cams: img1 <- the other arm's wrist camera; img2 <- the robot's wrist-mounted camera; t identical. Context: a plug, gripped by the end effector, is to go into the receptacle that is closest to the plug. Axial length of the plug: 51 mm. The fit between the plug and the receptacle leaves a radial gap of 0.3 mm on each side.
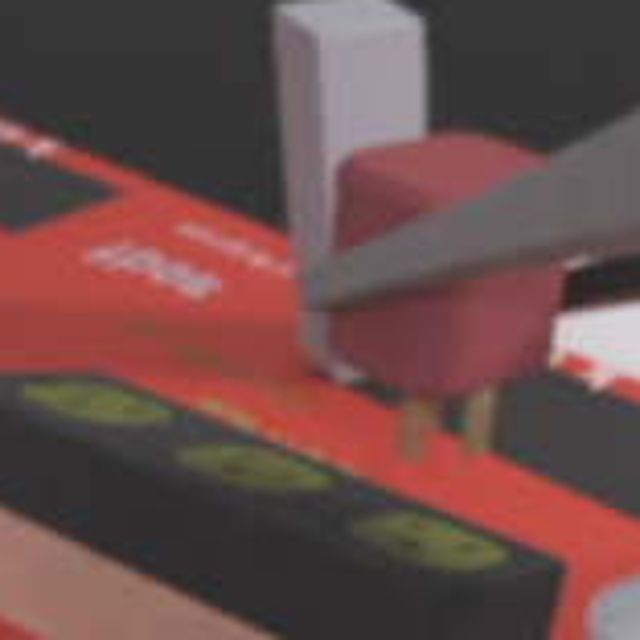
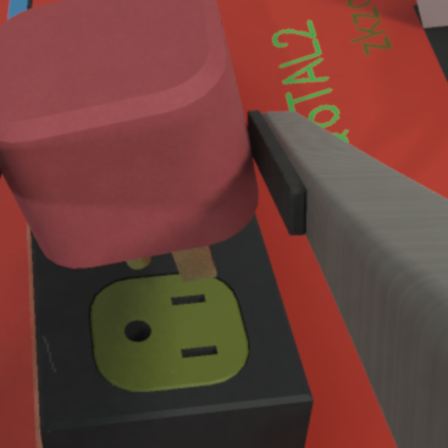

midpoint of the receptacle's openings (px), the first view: (427, 540)
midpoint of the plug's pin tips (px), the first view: (430, 450)
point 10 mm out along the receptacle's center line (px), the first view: (438, 489)
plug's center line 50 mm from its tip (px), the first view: (458, 171)
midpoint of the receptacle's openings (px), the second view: (167, 327)
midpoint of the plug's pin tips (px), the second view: (170, 255)
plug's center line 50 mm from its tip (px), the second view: (95, 51)
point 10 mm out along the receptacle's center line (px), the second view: (168, 294)
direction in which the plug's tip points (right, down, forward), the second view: [0.25, 0.69, 0.67]
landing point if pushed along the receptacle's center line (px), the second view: (169, 310)
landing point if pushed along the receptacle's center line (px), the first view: (412, 532)
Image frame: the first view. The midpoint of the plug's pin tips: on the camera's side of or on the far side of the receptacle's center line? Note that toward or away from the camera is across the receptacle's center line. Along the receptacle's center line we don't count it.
far side
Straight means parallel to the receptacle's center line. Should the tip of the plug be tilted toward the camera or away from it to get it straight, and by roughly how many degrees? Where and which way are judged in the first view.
Toward the camera, 13°
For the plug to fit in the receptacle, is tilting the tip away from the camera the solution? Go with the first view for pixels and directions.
No
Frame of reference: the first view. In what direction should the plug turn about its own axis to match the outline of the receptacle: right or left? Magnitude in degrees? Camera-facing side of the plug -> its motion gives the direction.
right, 6 degrees
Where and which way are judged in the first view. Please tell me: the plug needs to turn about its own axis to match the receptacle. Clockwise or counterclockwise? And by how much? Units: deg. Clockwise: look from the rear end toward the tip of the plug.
counterclockwise, 6 degrees
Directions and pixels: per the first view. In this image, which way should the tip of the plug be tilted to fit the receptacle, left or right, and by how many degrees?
Left, 6 degrees
